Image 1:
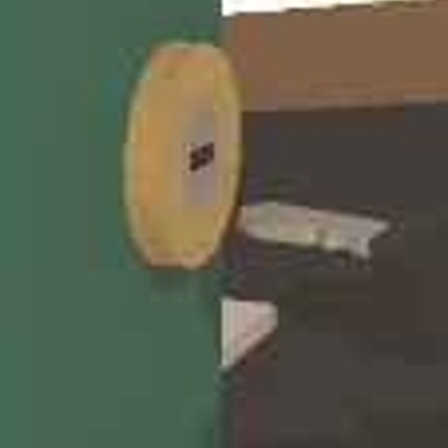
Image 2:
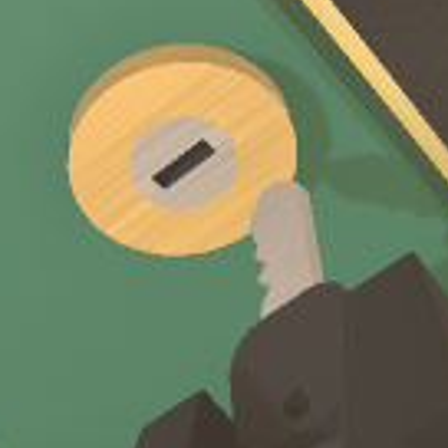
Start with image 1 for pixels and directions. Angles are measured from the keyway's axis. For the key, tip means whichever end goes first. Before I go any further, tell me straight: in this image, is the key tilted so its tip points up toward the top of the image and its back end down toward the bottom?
Yes
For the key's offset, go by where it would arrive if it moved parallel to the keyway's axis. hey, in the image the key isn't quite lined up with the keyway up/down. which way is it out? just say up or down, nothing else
down
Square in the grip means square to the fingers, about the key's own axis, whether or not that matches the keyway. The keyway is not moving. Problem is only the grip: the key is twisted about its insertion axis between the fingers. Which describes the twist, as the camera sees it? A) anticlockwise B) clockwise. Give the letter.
A
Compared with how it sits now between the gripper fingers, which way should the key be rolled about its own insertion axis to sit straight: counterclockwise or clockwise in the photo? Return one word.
clockwise
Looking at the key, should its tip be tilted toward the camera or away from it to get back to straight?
toward
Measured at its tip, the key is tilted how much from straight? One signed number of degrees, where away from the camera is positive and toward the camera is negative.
+6°
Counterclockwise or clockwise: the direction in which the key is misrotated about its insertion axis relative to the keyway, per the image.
counterclockwise
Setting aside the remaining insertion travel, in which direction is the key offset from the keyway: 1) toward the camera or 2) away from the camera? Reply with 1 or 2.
2
